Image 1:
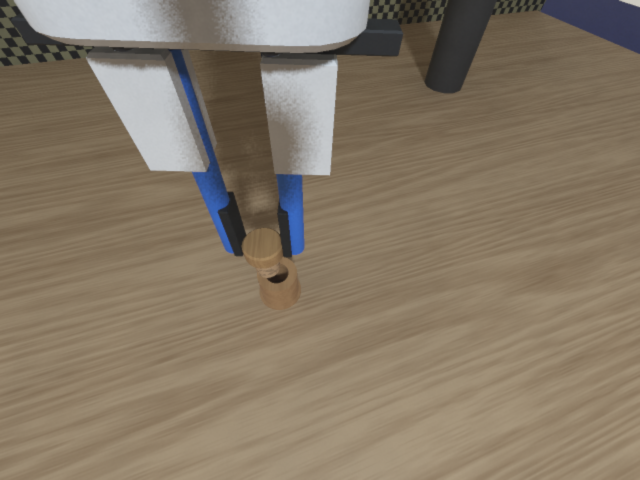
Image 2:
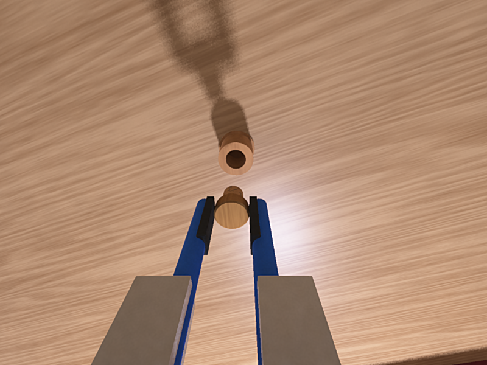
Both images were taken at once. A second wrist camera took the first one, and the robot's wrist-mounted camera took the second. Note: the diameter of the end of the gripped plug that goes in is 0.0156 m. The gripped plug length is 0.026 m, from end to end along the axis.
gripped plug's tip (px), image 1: (268, 267)
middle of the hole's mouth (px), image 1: (277, 273)
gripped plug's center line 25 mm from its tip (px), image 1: (262, 243)
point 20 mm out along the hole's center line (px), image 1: (274, 258)
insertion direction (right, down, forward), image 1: [-0.02, 0.59, 0.80]
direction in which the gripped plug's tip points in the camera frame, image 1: [-0.02, 0.59, 0.80]
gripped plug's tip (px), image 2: (233, 194)
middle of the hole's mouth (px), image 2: (235, 159)
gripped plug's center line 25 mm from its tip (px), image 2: (231, 215)
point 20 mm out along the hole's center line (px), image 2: (234, 169)
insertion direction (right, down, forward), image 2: [0.00, -0.47, 0.88]
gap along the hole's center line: 31.6 mm
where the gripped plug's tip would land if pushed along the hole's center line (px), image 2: (235, 175)
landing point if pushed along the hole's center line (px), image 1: (273, 290)
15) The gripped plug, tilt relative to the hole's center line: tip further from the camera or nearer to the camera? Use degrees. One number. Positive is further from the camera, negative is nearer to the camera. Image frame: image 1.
0
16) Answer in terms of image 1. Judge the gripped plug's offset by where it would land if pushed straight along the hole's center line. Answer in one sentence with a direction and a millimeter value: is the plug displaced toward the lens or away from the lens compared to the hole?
It is displaced 13.3 mm toward the lens.
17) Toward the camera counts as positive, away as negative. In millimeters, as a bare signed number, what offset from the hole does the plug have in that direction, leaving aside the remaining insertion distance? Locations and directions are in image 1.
13.3
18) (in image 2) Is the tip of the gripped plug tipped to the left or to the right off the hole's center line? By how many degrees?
0°
